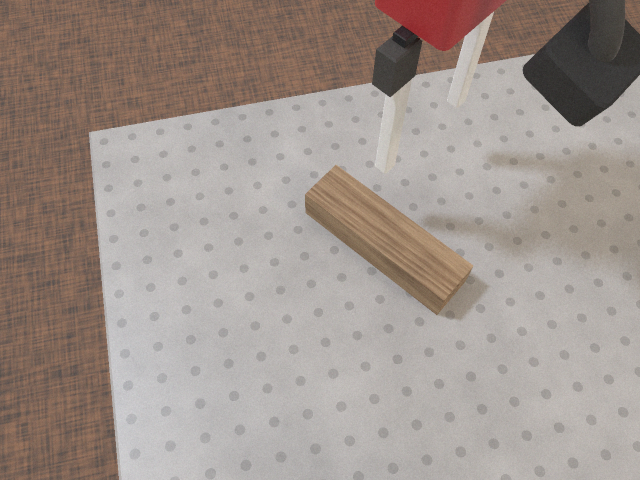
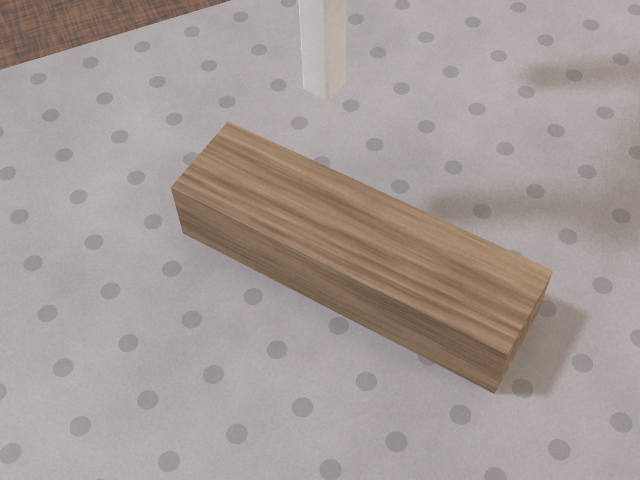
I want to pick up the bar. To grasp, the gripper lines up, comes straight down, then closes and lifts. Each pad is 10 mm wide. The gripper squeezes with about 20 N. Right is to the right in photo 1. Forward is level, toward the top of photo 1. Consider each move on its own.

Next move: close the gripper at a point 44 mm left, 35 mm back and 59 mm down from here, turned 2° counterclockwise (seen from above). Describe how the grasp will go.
It's held firmly, and lifts cleanly.

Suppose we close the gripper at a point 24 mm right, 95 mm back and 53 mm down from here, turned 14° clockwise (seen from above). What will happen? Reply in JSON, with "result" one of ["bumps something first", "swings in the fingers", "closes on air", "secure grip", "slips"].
{"result": "slips"}

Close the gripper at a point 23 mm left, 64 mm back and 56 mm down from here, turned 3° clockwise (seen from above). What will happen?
It's held firmly, and lifts cleanly.

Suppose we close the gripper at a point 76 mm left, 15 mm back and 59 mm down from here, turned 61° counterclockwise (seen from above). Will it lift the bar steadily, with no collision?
No.

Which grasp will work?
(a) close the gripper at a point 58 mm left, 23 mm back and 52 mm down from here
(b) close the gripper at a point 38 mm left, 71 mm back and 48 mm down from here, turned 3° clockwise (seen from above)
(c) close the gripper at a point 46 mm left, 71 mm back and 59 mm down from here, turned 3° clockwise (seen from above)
(a)

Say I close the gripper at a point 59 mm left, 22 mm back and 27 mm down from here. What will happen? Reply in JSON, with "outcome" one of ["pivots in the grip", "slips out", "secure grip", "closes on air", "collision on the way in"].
{"outcome": "closes on air"}

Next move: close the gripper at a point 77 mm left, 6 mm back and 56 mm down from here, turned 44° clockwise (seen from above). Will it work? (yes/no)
no
